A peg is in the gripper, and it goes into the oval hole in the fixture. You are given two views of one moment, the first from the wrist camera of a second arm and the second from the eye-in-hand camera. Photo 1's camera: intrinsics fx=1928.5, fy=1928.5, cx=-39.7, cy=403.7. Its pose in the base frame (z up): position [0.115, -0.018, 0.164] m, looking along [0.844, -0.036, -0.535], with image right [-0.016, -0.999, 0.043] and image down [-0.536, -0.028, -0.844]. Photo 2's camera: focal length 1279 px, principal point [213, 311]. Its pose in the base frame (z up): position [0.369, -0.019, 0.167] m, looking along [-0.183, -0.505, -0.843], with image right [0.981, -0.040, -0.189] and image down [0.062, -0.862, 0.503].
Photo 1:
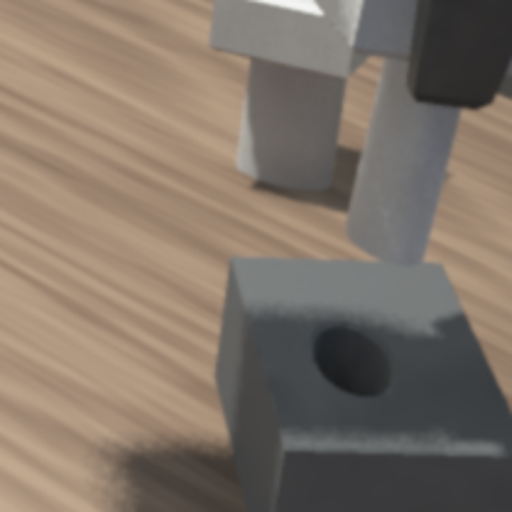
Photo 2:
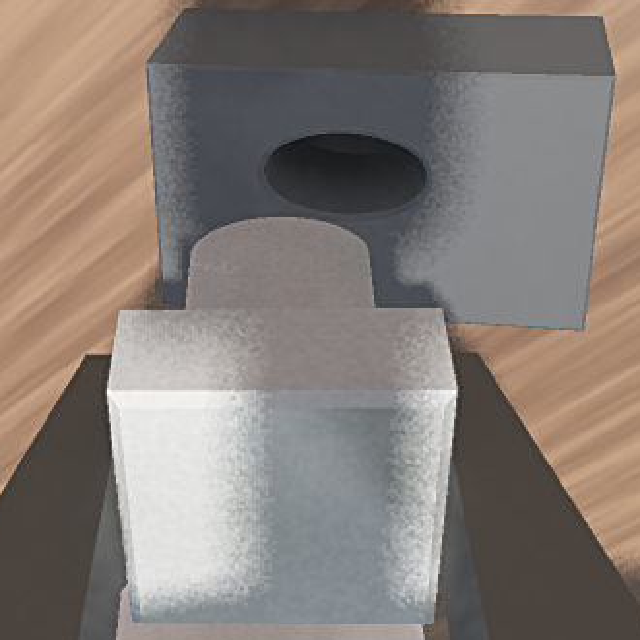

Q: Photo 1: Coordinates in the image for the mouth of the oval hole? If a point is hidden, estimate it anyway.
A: [352, 357]
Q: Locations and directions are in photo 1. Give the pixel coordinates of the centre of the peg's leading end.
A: [384, 241]
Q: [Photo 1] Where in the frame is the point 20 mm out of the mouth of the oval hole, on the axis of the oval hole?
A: [374, 234]
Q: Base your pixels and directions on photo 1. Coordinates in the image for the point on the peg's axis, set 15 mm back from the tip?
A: [409, 136]
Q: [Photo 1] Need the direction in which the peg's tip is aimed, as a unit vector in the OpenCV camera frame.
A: [-0.14, 0.91, 0.40]
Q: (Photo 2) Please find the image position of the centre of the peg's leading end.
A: [279, 257]
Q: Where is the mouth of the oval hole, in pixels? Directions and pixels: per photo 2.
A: [343, 176]
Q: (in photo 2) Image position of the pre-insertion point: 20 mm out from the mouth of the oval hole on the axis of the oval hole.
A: [325, 251]
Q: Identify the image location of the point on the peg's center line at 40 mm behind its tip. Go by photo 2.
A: [281, 520]
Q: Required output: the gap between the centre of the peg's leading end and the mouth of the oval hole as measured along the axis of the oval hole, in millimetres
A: 21.5 mm
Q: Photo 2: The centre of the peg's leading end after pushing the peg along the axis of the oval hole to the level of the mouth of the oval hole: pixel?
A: [305, 176]
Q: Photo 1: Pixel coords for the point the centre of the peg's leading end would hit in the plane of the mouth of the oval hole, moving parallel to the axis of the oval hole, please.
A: [360, 374]
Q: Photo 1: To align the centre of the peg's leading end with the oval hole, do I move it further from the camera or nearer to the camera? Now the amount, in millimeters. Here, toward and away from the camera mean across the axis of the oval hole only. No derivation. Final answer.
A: Further, 4.6 mm
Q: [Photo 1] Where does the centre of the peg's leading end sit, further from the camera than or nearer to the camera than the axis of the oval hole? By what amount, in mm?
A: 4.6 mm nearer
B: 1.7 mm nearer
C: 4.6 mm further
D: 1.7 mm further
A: A
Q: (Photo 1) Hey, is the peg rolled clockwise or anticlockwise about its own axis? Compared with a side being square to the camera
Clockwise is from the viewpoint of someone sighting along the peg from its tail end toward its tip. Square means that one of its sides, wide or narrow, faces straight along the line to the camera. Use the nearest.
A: Anticlockwise
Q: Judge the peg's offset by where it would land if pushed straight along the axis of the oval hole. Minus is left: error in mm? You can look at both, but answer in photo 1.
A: 1.5 mm
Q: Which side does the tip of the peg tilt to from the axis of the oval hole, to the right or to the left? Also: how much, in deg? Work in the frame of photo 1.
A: Left, 3°
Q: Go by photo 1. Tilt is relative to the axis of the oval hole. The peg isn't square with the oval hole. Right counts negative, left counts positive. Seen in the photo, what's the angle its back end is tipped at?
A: -3°
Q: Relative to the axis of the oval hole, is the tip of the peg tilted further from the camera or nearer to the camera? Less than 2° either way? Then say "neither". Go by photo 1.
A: Nearer
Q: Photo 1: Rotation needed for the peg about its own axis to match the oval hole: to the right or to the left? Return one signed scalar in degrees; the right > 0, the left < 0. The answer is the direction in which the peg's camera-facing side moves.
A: +1
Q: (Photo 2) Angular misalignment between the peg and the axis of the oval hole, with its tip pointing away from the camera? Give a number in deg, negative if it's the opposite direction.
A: -4
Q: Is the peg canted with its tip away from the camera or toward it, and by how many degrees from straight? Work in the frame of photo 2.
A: Tip toward the camera, 4°
